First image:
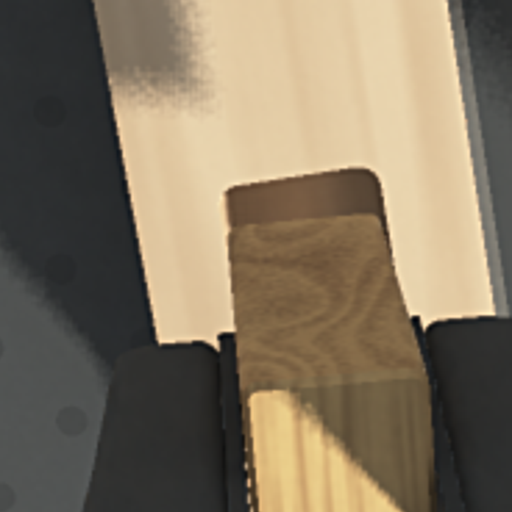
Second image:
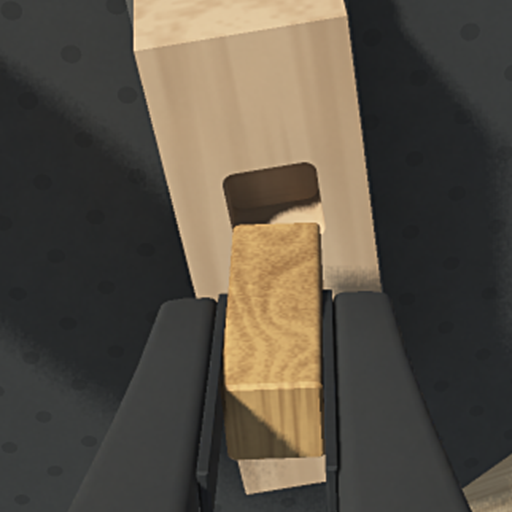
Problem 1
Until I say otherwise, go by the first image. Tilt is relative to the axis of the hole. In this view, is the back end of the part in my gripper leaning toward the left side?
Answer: No
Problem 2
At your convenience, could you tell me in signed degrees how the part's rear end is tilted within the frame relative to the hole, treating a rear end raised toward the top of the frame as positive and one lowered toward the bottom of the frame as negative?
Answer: -4°
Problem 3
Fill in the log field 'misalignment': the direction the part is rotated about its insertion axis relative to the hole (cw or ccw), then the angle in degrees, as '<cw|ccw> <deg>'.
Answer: cw 5
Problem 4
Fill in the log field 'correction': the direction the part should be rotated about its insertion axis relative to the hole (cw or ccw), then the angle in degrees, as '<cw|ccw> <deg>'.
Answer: ccw 5
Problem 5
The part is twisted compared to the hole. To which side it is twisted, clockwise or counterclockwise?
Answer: Clockwise
